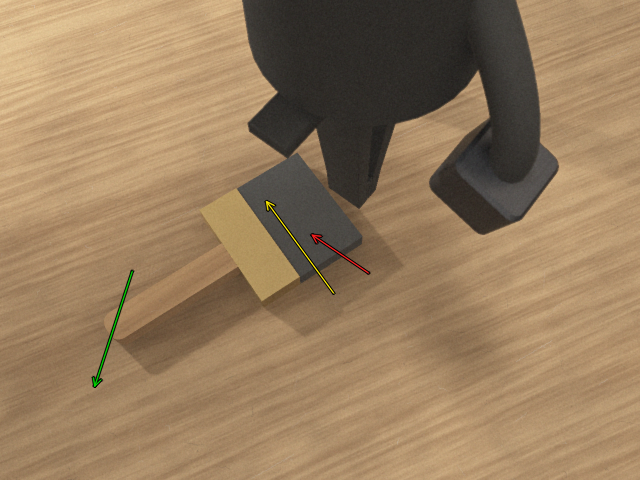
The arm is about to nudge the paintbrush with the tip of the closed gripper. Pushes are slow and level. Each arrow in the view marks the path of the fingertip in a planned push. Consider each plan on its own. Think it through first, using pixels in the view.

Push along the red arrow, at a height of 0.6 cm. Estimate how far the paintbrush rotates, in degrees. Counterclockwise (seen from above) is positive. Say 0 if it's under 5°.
Center of mass: (249, 247)
Path: (368, 273) to (312, 235)
Looking along the push, its line passes 2.9 cm right of the center of mass.
Pushing on the right turns it counterclockwise.
Answer: 17

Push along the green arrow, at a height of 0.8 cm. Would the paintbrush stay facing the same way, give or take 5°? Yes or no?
Center of mass: (249, 247)
Path: (132, 271) to (94, 386)
Looking along the push, its line passes 6.4 cm right of the center of mass.
Pushing on the right turns it counterclockwise.
Answer: No
